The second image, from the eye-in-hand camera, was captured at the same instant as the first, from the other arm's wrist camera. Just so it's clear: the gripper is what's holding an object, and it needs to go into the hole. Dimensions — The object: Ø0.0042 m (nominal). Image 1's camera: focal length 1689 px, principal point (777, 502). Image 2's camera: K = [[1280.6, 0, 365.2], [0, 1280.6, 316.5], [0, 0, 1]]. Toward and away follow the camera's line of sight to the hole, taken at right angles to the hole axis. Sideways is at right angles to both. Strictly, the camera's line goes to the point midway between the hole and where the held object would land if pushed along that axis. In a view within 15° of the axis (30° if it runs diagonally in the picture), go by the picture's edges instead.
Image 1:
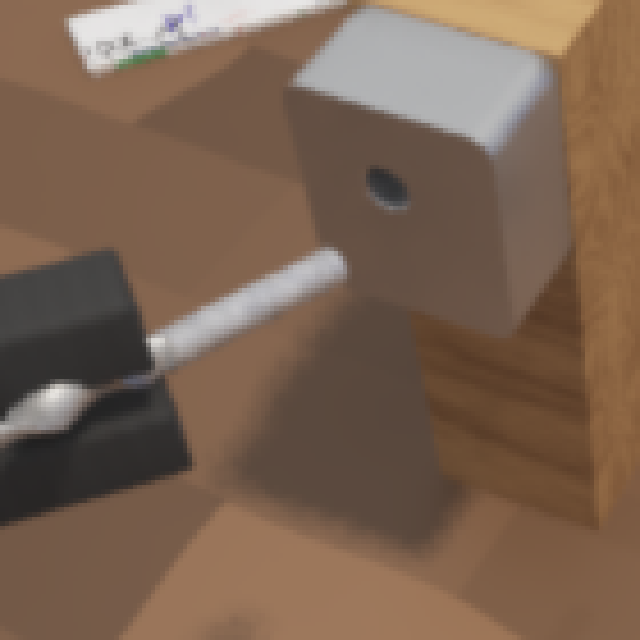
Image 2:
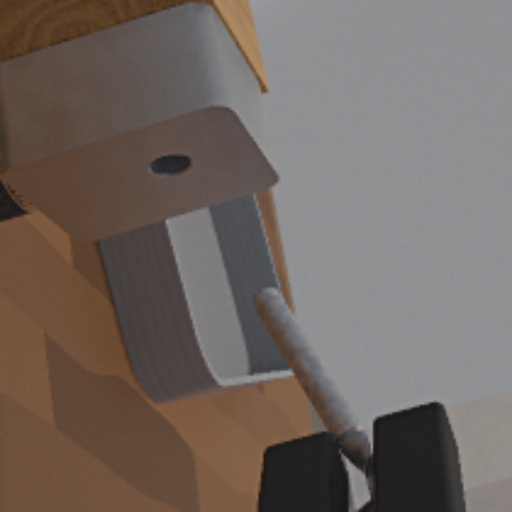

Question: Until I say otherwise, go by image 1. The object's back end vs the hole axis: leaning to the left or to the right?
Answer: left
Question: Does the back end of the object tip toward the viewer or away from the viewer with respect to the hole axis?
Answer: toward
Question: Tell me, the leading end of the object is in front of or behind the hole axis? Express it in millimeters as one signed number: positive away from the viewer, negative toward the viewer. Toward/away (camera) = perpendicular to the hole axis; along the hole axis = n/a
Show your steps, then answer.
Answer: Image 1: leading end at (334, 266), hole at (386, 189)
Image 2: leading end at (263, 296), hole at (170, 166)
Let g be the gap along the axis, d the offset away from image 1's camera, and s the offset to the right in image 1
s ≈ 0.8 mm
In image 1 it looks 10.2 mm out along the axis: 0.8 g + 0.6 d = 10.2
In image 2 it looks 9.5 mm across the axis (right is positive): -0.95 d - 0.32 s = 9.5
Solving: g = 20.5 mm, d = -10.3 mm
=> -10.3
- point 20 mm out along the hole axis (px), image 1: (298, 297)
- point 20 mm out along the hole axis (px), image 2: (193, 293)
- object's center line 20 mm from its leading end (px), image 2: (330, 404)
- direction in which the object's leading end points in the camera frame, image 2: [-0.48, -0.73, 0.49]
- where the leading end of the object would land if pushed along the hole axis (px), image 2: (238, 168)
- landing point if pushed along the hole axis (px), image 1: (425, 152)
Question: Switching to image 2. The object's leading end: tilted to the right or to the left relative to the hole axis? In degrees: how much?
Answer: 17° left
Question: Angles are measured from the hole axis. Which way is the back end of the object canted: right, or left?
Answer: It's canted right.
